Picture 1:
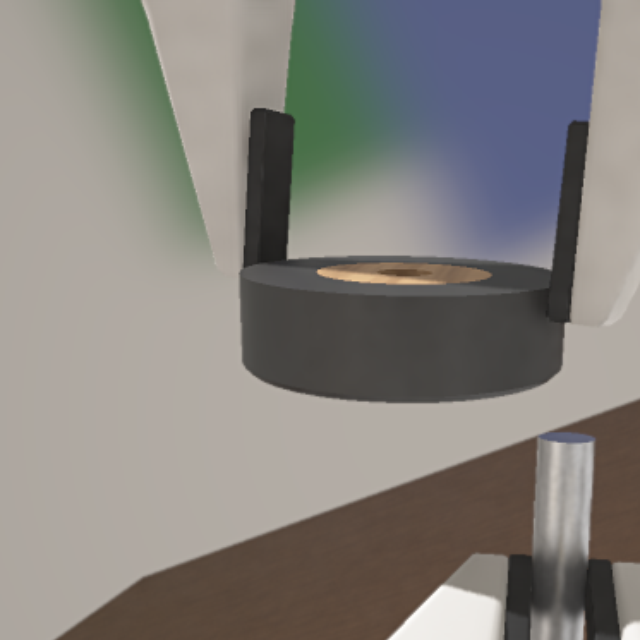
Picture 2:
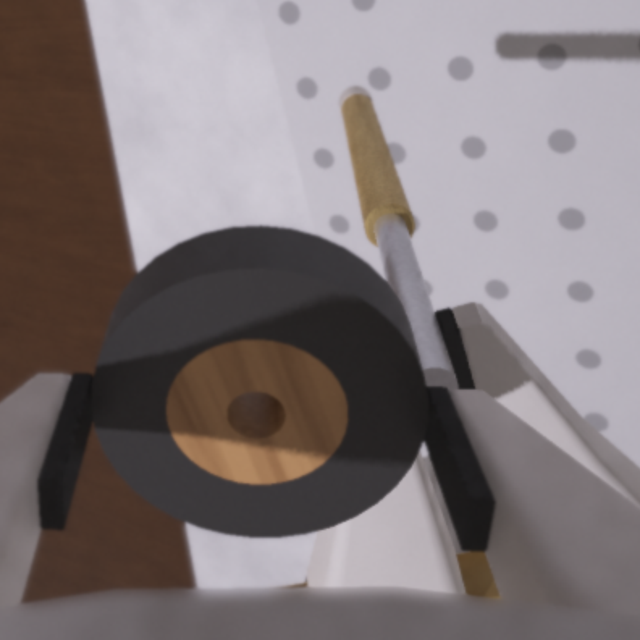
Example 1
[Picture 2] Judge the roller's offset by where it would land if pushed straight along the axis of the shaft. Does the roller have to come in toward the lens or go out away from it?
out
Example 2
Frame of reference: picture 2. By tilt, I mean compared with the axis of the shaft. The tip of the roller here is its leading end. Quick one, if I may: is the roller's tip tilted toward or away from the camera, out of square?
Toward
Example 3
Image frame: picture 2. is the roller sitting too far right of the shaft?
no
